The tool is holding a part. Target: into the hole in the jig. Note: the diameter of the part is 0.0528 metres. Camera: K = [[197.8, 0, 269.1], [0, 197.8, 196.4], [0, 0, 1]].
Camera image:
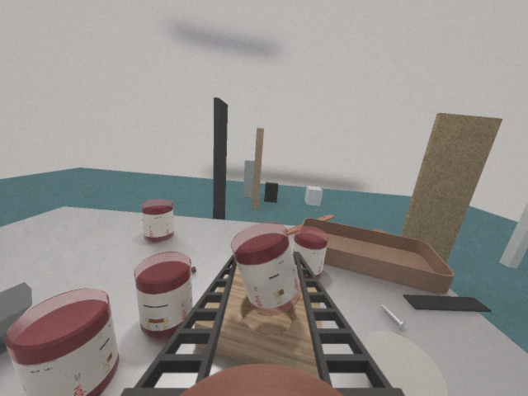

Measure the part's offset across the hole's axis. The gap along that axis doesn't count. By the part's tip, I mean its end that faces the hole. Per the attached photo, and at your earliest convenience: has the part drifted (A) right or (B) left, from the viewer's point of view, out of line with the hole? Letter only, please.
A
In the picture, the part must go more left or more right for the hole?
More left
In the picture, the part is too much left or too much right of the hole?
Too much right
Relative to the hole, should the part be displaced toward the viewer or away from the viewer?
Away from the viewer
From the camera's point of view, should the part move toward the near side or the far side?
Toward the far side.
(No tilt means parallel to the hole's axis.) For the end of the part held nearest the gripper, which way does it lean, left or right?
left
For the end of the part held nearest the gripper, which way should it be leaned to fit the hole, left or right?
right
